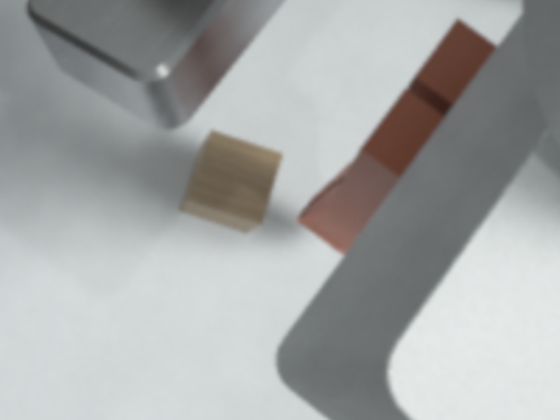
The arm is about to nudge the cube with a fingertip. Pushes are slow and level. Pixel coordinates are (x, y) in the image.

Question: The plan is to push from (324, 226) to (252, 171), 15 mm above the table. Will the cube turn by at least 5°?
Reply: Yes.

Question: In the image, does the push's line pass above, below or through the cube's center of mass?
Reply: Above it

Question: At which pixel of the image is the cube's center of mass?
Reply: (229, 183)

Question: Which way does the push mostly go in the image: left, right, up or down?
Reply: left
